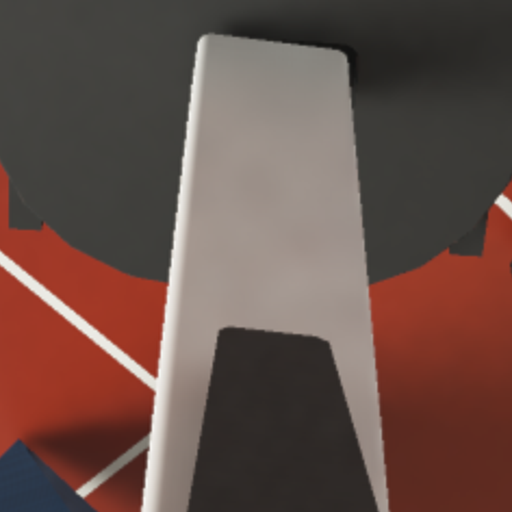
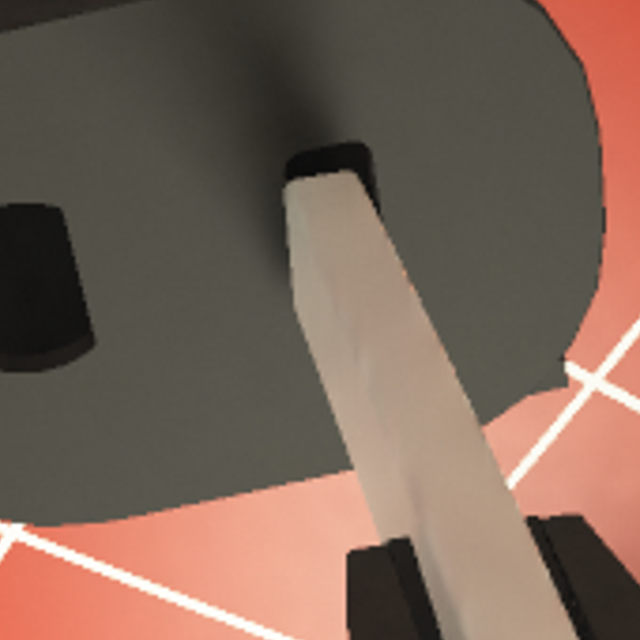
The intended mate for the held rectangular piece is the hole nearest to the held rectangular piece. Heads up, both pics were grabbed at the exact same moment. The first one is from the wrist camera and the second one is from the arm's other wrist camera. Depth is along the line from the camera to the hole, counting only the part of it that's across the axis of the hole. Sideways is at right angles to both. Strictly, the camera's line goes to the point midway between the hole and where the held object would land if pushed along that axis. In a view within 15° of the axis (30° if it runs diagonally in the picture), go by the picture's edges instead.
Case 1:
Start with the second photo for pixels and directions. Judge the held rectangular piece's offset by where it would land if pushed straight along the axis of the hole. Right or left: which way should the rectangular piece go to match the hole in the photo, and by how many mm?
Right, 2 mm
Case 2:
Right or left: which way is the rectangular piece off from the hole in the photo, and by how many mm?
Left, 2 mm
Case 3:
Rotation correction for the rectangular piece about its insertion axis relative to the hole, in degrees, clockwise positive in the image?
-4
